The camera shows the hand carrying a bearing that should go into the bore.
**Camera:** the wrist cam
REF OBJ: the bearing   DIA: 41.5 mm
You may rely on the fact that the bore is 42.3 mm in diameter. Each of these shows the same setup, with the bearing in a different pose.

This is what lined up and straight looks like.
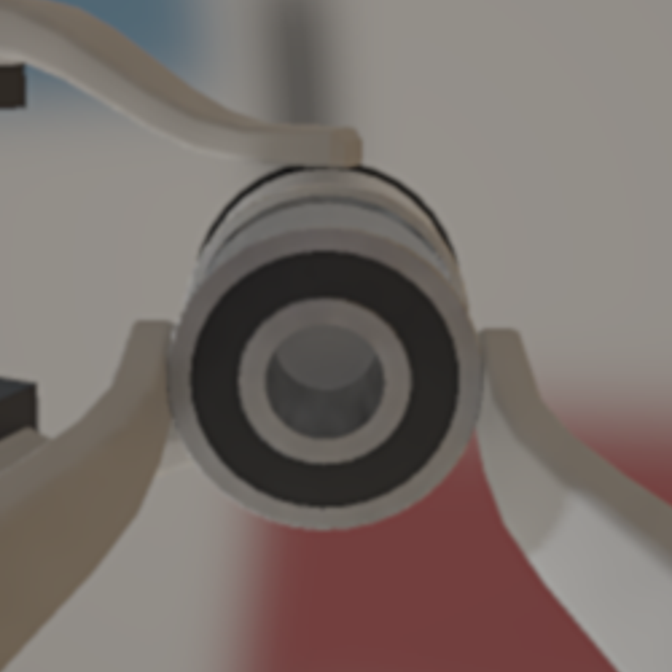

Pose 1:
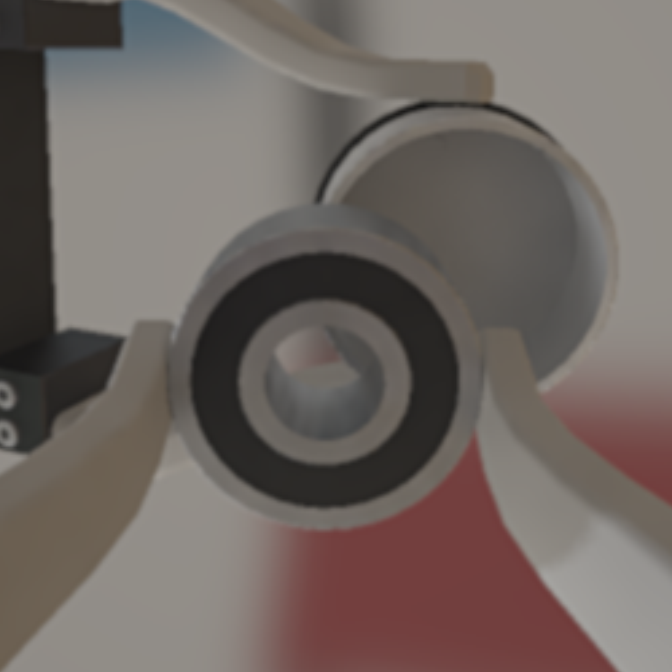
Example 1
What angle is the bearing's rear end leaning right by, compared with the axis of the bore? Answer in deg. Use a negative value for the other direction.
2
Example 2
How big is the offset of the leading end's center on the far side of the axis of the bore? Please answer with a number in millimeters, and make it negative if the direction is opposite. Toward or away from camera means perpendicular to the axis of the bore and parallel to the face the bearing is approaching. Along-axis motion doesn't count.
7.8
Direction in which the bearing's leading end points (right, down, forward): [0.01, -0.21, 0.98]

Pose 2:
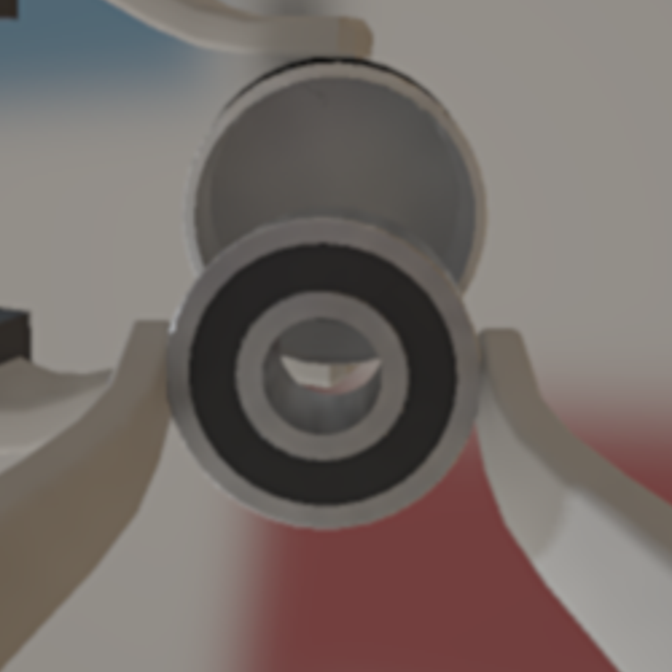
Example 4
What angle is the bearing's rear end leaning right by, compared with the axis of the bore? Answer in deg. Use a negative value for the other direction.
-3
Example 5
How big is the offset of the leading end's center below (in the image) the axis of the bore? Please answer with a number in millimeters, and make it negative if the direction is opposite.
18.5
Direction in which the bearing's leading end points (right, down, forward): [0.07, -0.13, 0.99]

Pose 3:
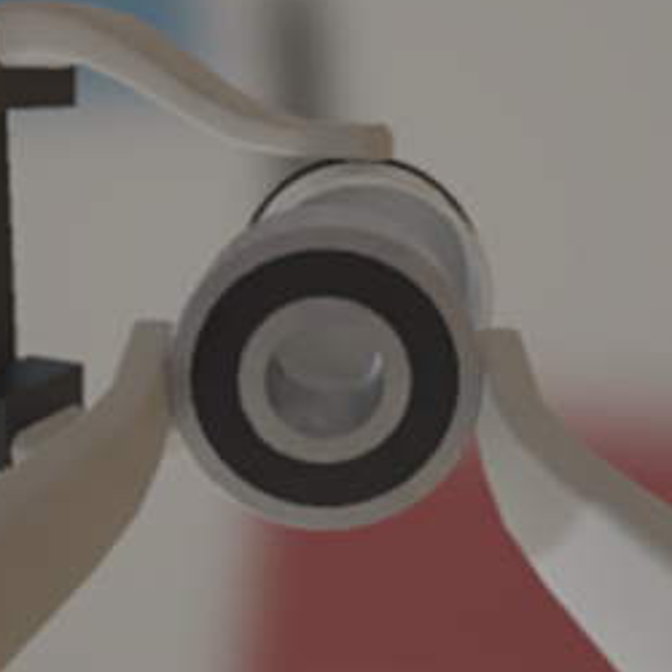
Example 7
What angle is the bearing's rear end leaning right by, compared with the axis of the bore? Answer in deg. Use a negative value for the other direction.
0
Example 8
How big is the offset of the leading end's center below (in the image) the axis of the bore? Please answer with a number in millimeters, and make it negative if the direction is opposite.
-0.1
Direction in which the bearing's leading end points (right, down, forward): [0.01, -0.18, 0.98]

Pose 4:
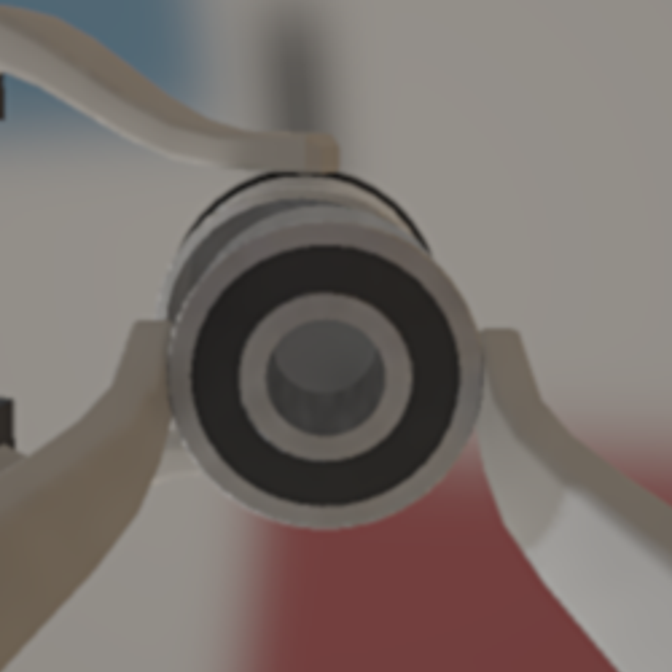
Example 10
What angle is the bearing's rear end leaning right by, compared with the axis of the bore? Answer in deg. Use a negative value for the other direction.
1
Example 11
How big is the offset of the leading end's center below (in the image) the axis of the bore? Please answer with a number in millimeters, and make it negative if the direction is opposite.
0.3
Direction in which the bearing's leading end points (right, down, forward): [-0.01, -0.15, 0.99]

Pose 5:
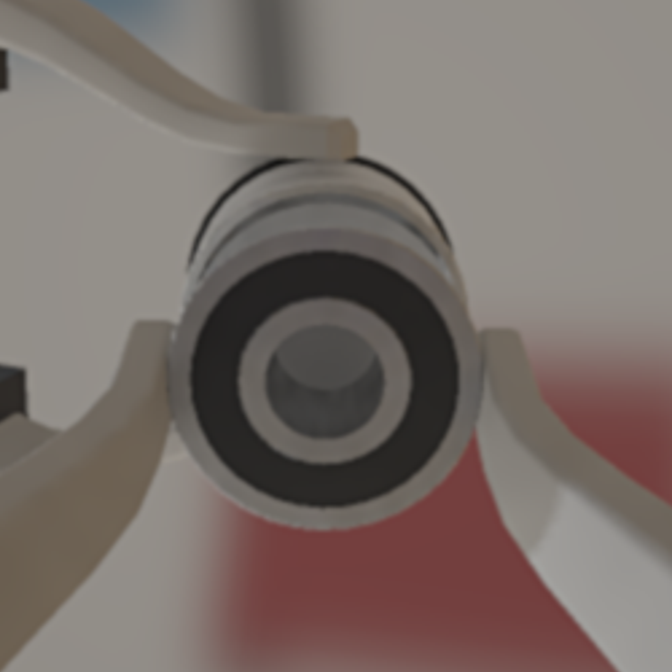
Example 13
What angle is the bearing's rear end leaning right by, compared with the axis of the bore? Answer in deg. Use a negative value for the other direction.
-2
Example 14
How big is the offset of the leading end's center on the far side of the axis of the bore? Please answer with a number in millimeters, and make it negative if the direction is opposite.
0.2
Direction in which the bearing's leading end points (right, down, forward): [0.01, -0.20, 0.98]

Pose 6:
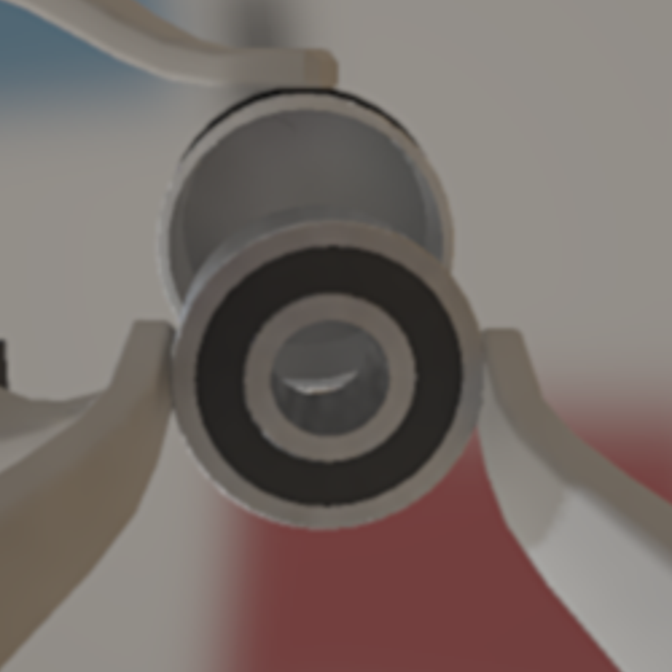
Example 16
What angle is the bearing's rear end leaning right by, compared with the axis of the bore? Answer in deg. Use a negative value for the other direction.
4
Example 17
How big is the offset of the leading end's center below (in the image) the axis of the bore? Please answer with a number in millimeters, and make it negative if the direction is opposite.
13.5
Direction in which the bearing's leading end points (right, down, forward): [-0.09, -0.16, 0.98]

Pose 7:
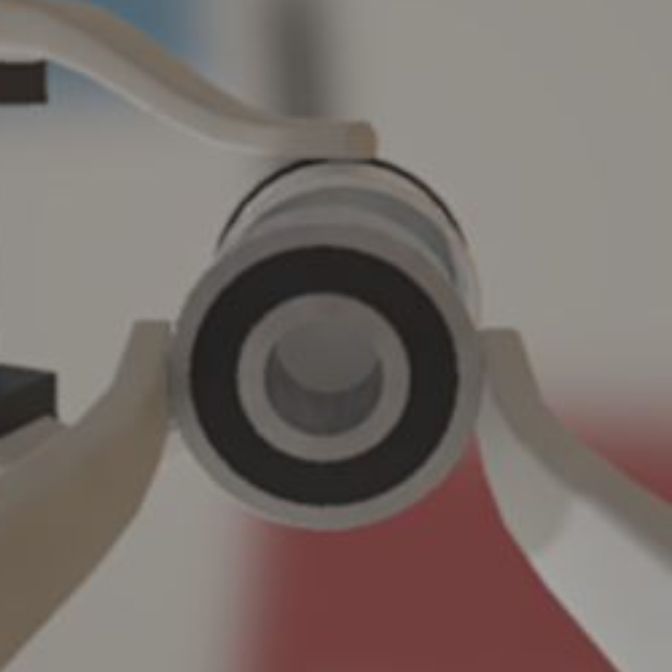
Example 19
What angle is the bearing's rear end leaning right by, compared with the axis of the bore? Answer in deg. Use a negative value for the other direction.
-2
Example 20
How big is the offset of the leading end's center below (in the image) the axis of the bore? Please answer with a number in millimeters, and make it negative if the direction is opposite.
1.1
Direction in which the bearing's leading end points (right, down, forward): [0.04, -0.15, 0.99]
